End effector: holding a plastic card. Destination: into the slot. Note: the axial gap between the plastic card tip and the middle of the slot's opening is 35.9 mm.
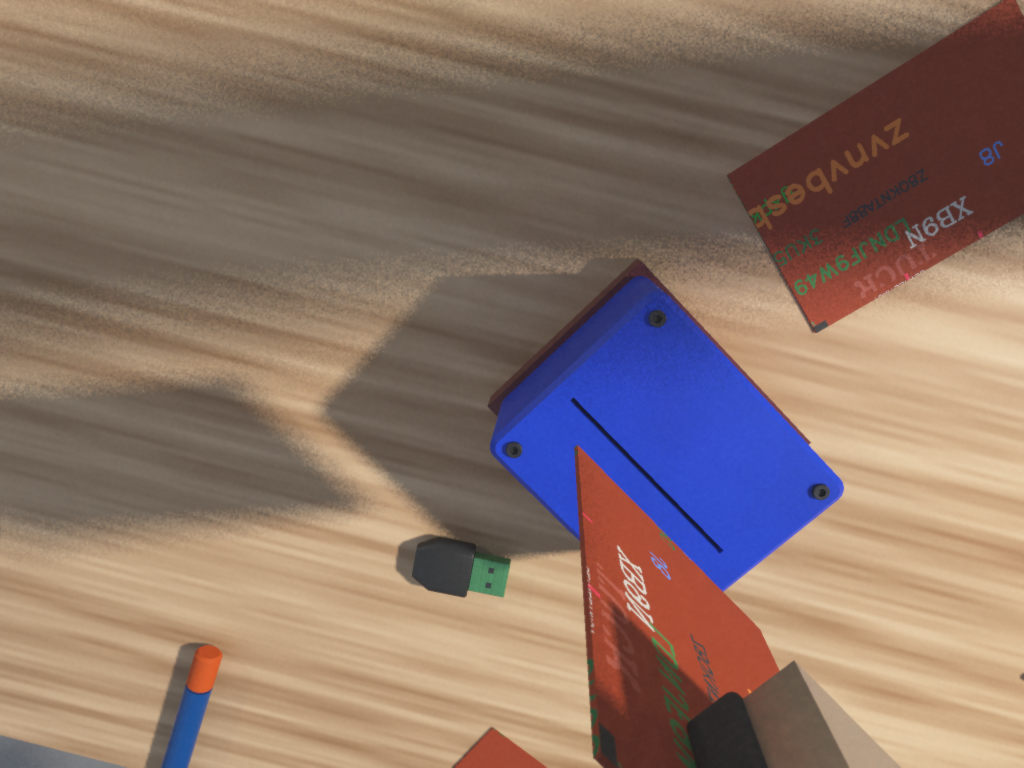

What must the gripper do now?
It's lined up and straight, so guide it straight in.
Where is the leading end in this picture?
(668, 539)
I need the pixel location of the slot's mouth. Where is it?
(647, 477)
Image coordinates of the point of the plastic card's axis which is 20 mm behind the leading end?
(684, 589)
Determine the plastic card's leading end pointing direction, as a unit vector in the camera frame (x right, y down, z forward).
[0.06, -0.23, 0.97]
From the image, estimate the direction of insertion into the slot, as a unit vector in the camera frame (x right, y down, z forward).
[0.06, -0.23, 0.97]
